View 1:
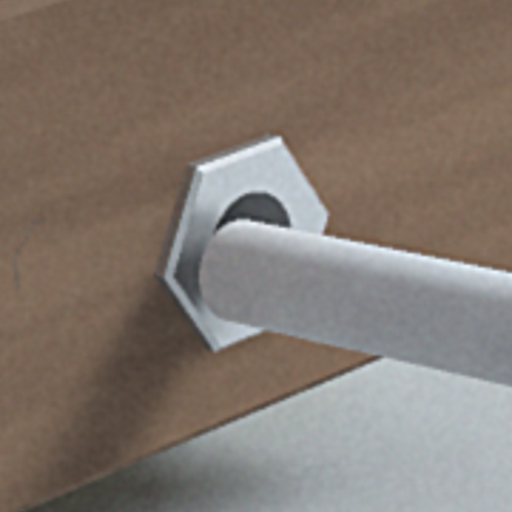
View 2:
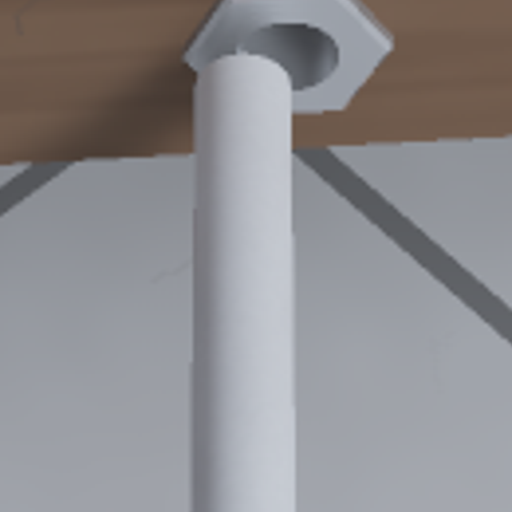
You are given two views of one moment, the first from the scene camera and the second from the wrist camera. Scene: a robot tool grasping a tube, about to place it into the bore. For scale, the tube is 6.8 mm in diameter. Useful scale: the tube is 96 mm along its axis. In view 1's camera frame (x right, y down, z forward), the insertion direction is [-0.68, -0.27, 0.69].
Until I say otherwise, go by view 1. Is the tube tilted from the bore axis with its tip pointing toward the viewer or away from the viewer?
away

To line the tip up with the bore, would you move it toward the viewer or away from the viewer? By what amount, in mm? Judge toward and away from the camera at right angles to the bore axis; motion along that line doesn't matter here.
away, 2.7 mm

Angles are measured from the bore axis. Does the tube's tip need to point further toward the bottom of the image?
No

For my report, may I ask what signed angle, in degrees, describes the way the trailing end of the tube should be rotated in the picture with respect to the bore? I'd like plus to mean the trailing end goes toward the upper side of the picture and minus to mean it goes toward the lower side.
-2°

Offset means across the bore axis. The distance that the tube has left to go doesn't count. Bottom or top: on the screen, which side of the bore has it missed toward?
bottom

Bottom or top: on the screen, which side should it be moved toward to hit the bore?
top

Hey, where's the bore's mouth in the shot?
(251, 245)

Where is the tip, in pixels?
(238, 271)

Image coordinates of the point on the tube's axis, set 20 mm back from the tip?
(446, 315)

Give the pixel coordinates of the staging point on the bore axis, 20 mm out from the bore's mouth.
(461, 303)

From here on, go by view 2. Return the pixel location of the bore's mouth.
(287, 57)

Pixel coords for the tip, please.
(243, 87)

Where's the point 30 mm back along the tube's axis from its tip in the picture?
(242, 429)

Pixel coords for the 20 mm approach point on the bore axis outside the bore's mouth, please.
(293, 286)

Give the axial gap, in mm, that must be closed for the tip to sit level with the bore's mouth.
2.2 mm

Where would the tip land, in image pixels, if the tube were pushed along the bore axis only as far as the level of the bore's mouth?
(242, 63)

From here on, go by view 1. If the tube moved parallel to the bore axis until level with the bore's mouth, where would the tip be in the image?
(216, 265)

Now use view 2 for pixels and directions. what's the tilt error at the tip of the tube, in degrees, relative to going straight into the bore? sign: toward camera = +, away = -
-3°

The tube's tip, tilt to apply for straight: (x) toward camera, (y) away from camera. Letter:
x
